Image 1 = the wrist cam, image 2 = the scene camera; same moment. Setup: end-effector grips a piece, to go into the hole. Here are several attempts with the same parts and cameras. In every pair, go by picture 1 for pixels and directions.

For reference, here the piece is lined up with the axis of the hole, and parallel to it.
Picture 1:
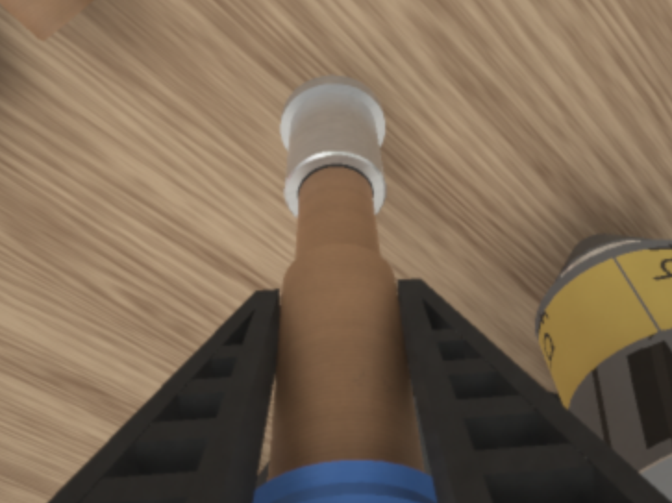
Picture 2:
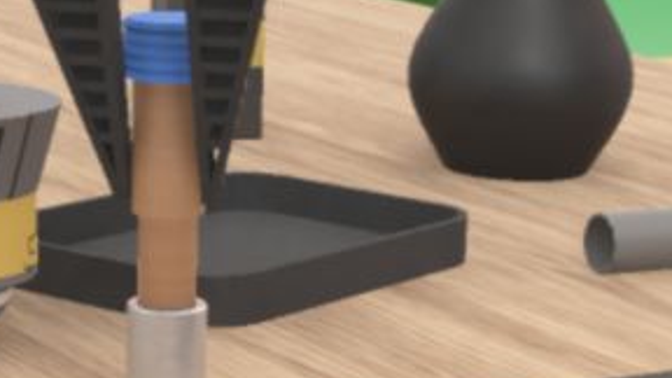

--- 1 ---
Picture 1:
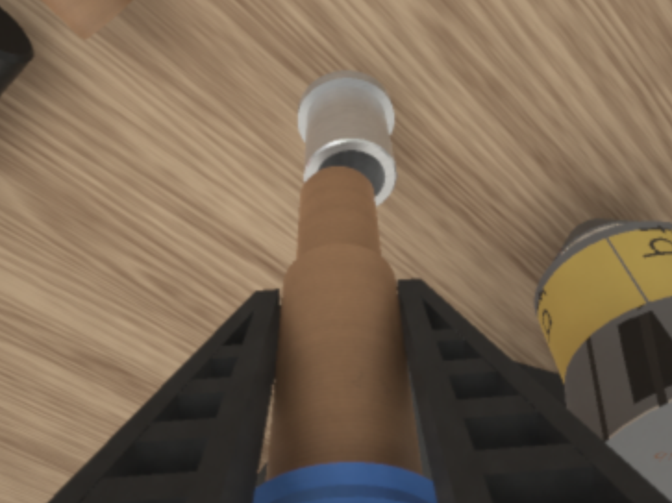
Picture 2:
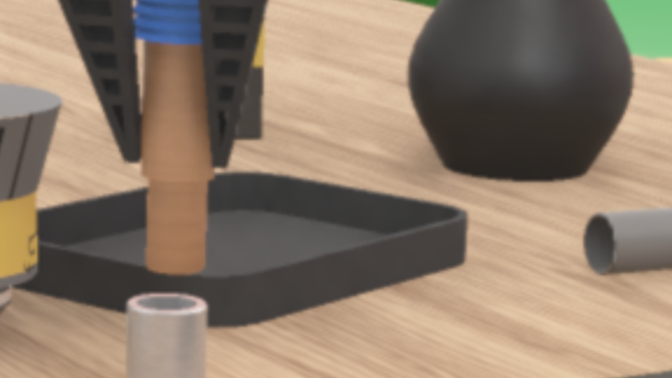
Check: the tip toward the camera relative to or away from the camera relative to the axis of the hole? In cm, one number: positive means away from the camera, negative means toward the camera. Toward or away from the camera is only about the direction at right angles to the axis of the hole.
-0.4

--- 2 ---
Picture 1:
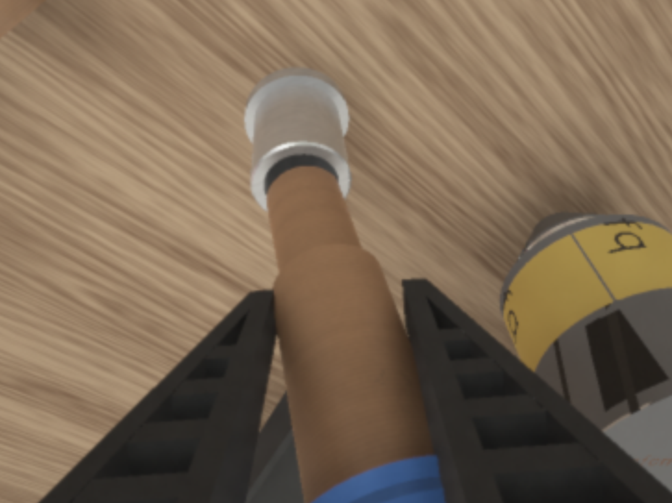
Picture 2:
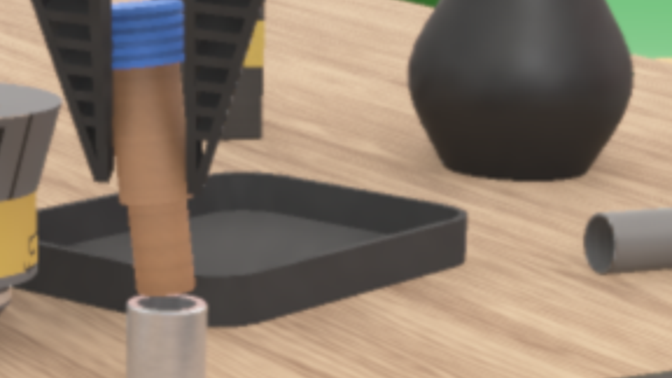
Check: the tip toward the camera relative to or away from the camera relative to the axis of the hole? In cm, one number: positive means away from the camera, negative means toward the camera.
0.0

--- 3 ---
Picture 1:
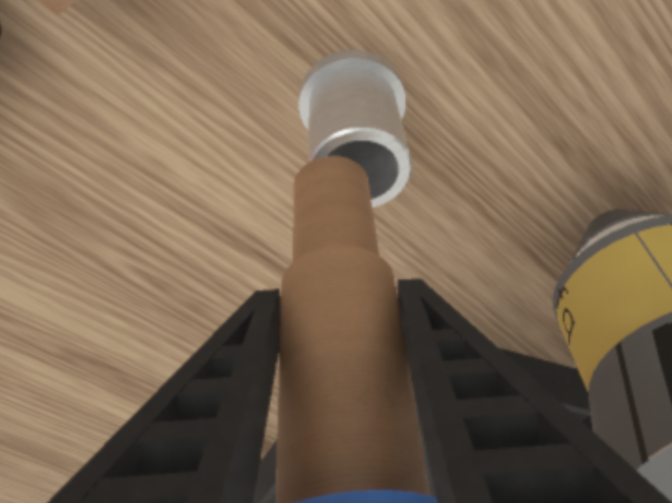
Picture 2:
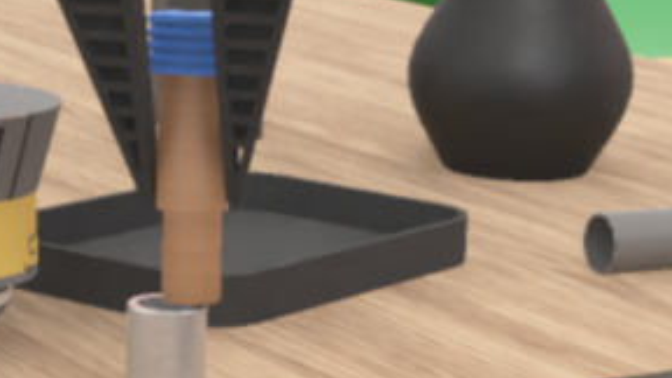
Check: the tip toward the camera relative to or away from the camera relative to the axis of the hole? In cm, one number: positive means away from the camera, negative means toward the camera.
+0.1

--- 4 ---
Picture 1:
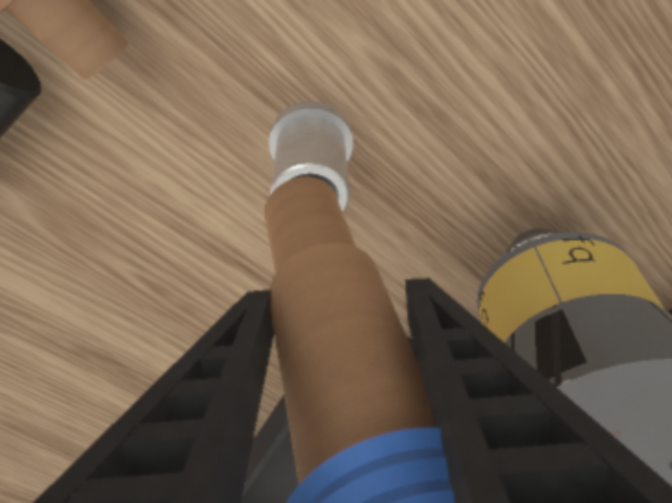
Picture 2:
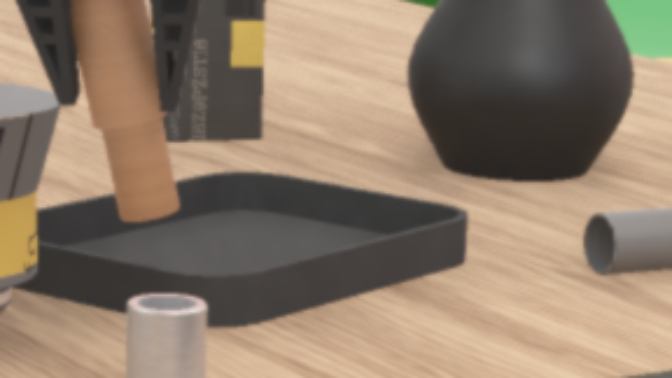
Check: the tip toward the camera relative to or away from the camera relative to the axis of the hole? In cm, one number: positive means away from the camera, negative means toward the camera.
-1.7
